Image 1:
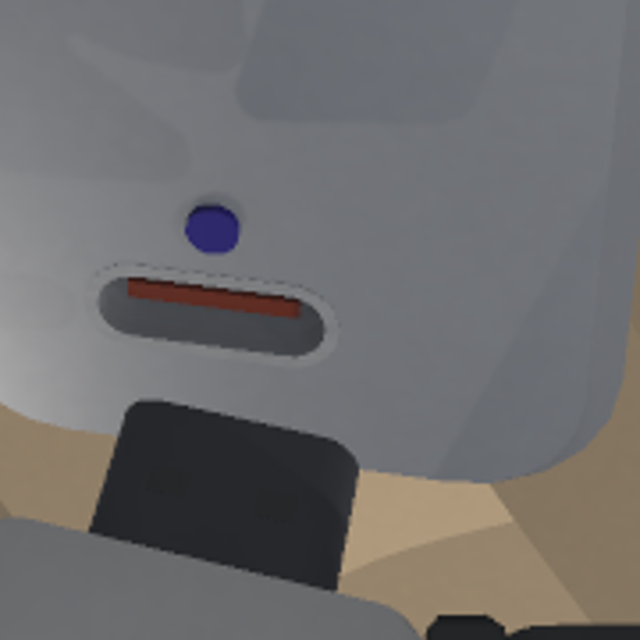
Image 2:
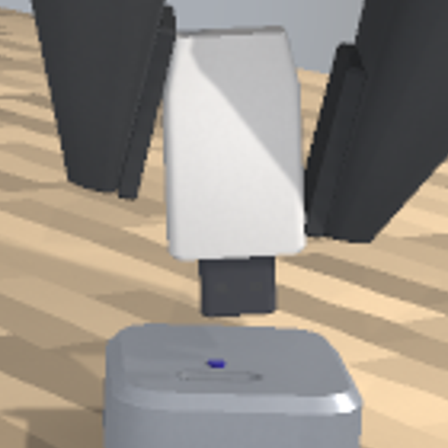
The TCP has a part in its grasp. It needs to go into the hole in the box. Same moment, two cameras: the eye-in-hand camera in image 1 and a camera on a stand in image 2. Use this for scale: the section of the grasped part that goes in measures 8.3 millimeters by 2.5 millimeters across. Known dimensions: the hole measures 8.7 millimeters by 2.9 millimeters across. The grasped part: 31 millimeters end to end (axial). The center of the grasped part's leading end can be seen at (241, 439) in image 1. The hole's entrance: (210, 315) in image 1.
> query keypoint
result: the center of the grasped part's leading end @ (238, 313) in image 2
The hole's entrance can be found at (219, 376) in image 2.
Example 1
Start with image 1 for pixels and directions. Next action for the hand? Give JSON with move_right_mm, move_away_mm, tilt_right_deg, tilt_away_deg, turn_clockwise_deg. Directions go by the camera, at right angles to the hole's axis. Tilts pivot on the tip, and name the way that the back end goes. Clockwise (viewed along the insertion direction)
{"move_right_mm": -1.8, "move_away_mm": 1.3, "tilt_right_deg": 5, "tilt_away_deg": -3, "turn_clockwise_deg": -1}
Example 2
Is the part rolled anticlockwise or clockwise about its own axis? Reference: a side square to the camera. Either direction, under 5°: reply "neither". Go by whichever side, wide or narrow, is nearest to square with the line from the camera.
Anticlockwise
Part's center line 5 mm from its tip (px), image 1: (210, 563)
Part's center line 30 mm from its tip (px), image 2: (228, 41)
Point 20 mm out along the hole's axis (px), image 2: (229, 194)
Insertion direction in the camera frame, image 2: [-0.05, 1.00, 0.08]
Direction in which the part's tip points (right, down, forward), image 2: [0.04, 0.99, 0.14]
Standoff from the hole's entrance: 6.7 mm
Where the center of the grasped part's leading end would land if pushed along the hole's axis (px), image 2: (235, 373)
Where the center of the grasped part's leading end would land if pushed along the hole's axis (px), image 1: (261, 297)
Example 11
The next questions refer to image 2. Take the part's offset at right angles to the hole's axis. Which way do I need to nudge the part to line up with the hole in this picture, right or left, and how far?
Left, 1.8 mm
